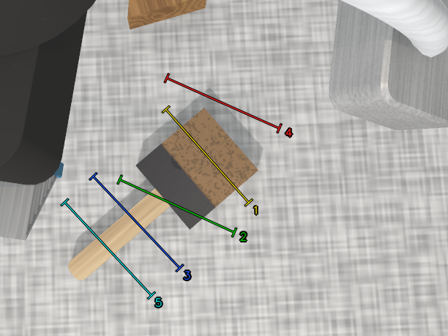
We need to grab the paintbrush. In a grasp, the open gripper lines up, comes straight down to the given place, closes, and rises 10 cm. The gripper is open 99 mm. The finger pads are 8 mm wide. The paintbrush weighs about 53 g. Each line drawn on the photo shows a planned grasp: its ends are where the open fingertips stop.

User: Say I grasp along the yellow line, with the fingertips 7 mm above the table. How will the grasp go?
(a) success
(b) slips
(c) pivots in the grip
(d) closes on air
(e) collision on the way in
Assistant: a
